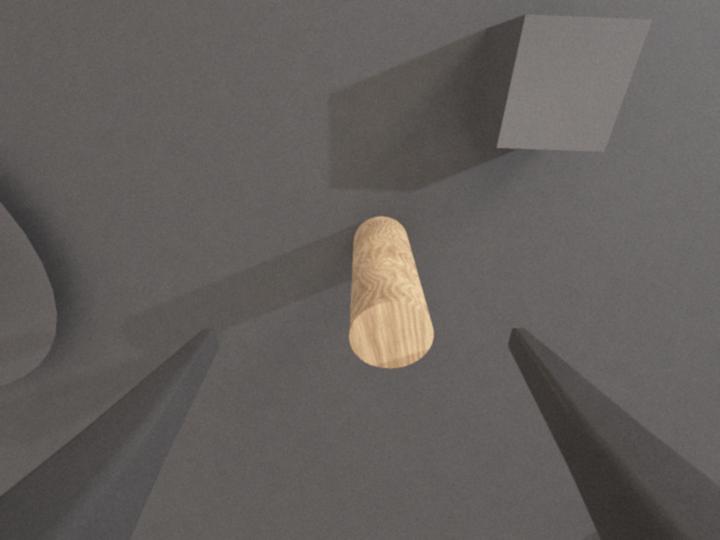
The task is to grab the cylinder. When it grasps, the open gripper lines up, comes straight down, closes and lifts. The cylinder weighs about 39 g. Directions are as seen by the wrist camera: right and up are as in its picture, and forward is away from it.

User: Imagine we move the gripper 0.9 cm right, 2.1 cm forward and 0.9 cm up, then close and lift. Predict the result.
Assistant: It's held firmly, and lifts cleanly.

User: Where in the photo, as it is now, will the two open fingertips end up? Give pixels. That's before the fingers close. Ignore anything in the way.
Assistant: (259, 308) and (510, 307)

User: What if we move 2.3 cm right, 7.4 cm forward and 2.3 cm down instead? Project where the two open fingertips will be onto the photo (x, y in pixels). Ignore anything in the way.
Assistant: (309, 353) and (495, 352)

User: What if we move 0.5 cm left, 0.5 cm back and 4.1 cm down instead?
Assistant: (196, 457) and (501, 457)
